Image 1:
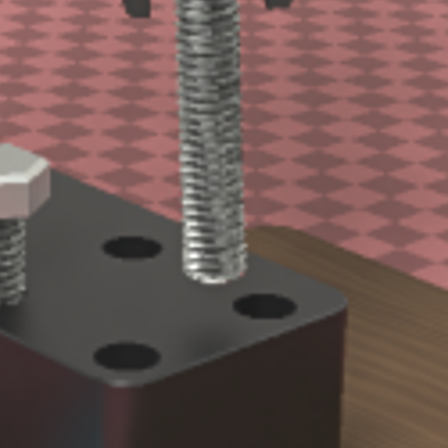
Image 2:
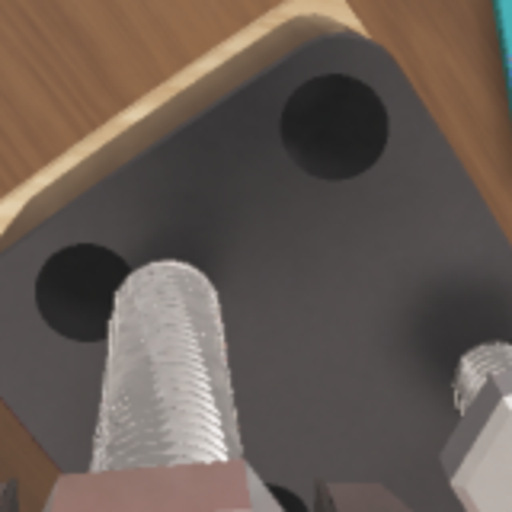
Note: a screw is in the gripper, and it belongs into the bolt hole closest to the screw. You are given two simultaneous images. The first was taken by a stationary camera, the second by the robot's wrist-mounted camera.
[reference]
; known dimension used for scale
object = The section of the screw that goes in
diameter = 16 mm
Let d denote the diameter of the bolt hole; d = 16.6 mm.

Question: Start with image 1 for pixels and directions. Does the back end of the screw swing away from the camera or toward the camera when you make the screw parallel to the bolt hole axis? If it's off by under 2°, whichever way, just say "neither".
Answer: neither

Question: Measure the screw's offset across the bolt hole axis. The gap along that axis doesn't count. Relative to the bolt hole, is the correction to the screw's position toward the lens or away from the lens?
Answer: Away from the lens
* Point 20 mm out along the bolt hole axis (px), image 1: (267, 233)
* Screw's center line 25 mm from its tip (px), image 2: (166, 365)
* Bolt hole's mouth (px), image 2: (86, 293)

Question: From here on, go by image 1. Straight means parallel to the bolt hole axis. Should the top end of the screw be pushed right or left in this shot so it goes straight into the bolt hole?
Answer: Right.
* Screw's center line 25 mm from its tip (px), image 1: (211, 179)
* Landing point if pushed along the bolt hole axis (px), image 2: (169, 290)
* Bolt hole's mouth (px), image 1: (264, 306)
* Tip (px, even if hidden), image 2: (166, 310)

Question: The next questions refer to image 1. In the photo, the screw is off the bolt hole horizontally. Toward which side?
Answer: The left side
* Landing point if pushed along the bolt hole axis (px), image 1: (213, 309)
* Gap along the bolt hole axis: 10.2 mm
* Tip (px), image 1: (214, 271)

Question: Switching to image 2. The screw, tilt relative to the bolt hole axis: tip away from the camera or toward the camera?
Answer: Away

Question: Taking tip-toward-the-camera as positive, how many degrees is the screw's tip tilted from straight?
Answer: -1.7 degrees
